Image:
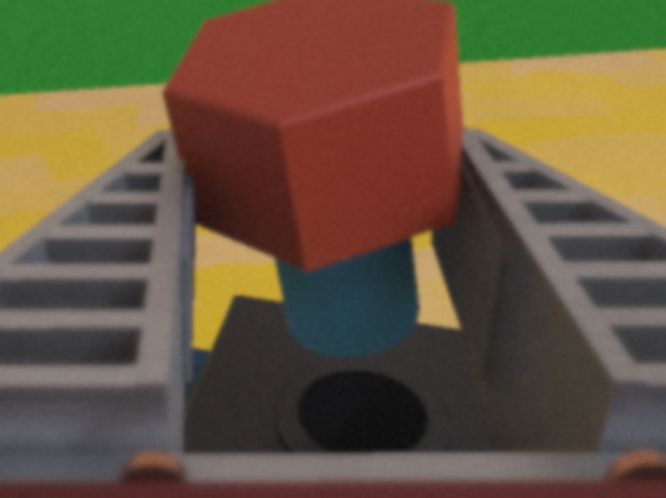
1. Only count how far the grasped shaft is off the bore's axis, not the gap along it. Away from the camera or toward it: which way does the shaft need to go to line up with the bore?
toward
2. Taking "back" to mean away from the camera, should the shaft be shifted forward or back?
forward
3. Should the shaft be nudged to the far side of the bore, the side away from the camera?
No
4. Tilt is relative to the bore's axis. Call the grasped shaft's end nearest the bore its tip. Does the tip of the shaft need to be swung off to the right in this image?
No.
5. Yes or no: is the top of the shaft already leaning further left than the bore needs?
yes
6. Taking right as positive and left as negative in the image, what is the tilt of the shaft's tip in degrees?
10°
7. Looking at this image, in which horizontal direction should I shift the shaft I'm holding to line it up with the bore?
To the right.
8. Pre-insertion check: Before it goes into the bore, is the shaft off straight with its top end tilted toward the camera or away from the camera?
Its top end is tilted 4° toward the camera.
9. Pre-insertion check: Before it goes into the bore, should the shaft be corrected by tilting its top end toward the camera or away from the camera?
Its top end should be tilted 4° away from the camera.
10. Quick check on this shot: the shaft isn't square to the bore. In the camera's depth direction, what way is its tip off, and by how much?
Away from the camera, 4°
